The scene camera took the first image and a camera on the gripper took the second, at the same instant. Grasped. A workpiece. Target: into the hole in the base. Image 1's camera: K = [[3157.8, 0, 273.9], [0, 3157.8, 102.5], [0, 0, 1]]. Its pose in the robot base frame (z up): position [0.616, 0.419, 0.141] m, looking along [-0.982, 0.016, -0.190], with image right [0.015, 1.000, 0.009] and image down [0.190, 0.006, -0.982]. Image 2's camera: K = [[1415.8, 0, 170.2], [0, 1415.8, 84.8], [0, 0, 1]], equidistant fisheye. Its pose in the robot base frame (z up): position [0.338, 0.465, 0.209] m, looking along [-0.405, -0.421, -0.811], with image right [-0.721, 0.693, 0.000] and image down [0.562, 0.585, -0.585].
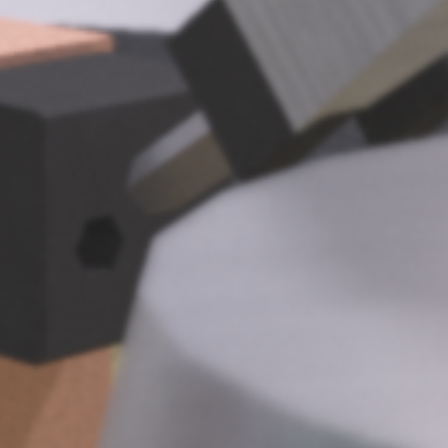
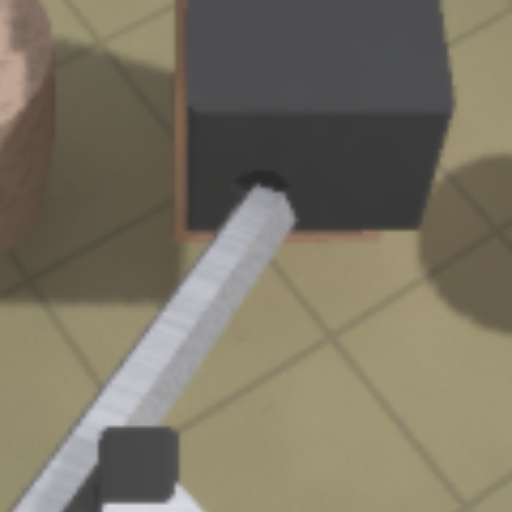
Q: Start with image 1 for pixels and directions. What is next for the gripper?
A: Swing the workpiece's rear end 15° down in the image and 32° away from the camera, pivoting on its leading end. Move the workpiece 8.1 mm down in the image and 2.3 mm away from the camera. Then guide it straight in.
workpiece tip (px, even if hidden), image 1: (154, 184)
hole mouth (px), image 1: (99, 245)
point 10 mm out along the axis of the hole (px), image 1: (161, 260)
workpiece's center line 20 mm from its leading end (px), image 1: (209, 147)
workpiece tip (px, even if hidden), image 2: (268, 209)
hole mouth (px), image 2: (259, 185)
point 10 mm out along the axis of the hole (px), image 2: (262, 254)
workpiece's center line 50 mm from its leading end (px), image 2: (77, 478)
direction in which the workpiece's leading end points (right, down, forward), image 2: [0.41, -0.43, 0.80]
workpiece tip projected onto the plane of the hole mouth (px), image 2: (265, 149)
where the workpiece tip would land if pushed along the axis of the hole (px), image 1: (101, 173)
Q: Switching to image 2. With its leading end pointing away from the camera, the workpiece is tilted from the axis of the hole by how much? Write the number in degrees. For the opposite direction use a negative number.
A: 27
